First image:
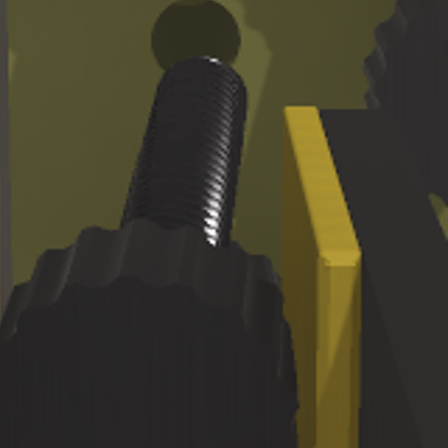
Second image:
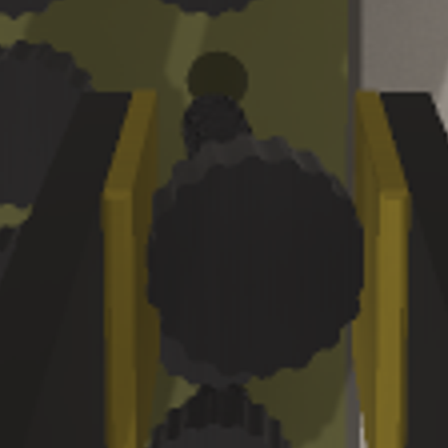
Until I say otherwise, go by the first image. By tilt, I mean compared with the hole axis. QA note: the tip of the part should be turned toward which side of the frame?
Left
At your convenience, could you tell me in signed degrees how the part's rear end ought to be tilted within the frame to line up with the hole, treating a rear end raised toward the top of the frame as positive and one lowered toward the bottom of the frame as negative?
+5°
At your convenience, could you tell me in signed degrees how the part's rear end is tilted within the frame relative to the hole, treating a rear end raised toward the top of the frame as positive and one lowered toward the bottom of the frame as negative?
-5°
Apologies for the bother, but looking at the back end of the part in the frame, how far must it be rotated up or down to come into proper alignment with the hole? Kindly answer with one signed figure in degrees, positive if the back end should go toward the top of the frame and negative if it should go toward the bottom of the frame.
+5°
